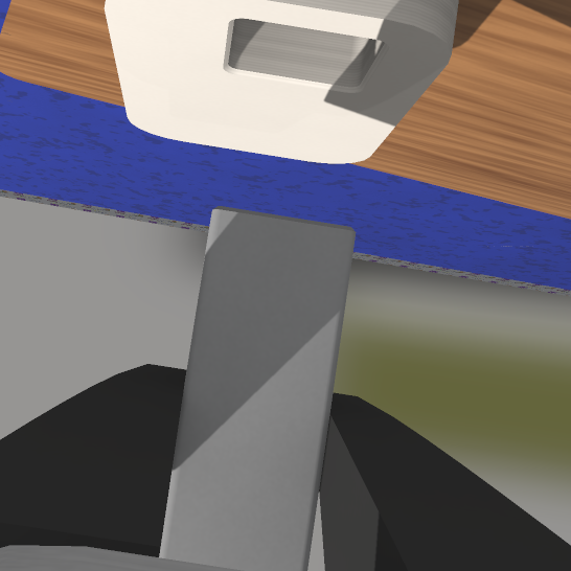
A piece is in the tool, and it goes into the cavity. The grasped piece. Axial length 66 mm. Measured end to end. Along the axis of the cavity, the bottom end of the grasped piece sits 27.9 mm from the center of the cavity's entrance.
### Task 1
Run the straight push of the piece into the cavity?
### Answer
Yes. It's lined up and straight, so guide it straight in.
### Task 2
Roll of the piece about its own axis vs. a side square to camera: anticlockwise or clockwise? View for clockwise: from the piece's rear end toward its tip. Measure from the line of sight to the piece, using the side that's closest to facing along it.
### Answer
clockwise
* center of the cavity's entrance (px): [300, 58]
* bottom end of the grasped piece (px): [278, 227]
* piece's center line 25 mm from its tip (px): [254, 384]
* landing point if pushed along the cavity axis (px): [303, 59]
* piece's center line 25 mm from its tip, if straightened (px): [254, 384]
